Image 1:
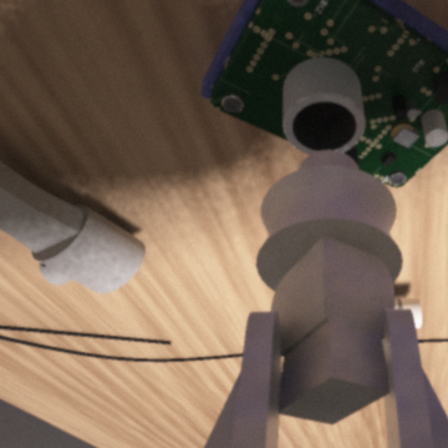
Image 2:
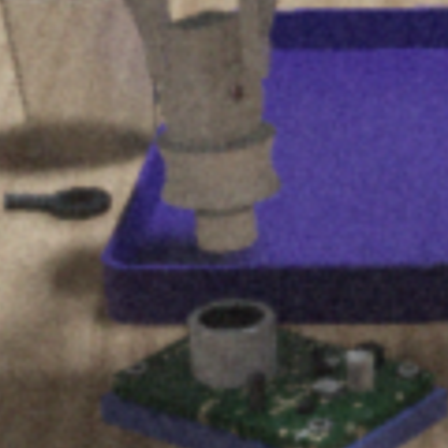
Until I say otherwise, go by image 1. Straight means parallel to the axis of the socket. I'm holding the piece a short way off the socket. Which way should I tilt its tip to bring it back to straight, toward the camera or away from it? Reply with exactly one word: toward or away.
toward
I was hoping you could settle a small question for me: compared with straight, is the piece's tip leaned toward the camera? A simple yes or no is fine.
No
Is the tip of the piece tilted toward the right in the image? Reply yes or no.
yes
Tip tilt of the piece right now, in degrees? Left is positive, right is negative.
-2.1°
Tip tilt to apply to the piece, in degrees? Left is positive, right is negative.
+2.1°
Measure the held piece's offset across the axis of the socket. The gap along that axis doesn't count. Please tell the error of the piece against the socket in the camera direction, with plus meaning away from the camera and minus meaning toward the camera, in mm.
-3 mm
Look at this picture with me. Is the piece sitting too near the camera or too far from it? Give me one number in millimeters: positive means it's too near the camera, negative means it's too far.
+3 mm
